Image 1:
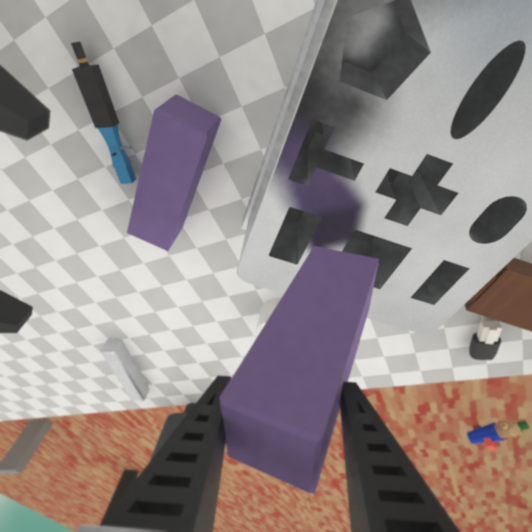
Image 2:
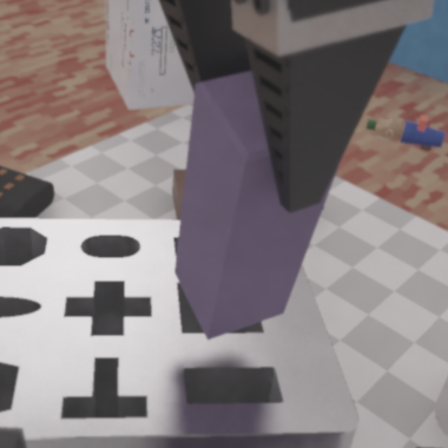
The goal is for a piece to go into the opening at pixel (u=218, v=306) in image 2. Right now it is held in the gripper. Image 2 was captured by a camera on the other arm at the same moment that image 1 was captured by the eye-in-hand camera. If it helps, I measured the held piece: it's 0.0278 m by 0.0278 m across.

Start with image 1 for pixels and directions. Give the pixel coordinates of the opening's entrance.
(368, 261)
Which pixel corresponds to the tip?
(342, 277)
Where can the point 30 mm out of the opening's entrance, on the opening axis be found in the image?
(377, 306)
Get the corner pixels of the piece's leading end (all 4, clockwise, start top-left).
(317, 247), (376, 259), (367, 305), (313, 292)
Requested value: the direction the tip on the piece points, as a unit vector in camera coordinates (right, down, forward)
[0.40, -0.52, 0.75]
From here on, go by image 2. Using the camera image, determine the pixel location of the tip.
(227, 294)
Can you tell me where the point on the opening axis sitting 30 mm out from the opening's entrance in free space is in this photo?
(225, 239)
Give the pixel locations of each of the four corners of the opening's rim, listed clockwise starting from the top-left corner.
(176, 282), (251, 282), (264, 333), (181, 333)
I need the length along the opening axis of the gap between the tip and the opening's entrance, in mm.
18.0 mm
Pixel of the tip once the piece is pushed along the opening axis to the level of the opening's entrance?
(223, 334)
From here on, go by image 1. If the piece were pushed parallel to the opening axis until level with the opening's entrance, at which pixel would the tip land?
(339, 252)
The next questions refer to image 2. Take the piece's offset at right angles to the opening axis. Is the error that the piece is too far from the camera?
No
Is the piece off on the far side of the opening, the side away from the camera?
No
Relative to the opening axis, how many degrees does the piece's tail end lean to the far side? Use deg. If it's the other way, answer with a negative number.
-19
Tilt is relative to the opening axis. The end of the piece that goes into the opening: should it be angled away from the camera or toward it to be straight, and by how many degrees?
Toward the camera, 19°
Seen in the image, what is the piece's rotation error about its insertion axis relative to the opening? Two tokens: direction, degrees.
anticlockwise 20
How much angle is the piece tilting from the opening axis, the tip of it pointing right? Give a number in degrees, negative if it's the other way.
-4
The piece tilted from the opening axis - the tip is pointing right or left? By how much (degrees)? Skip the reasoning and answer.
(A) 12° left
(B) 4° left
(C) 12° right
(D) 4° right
B
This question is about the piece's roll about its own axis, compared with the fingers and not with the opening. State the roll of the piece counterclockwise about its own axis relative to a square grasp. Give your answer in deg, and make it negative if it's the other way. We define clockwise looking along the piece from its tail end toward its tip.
0
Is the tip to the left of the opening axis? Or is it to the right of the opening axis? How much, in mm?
Right, 2.8 mm
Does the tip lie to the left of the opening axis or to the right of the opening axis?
Right
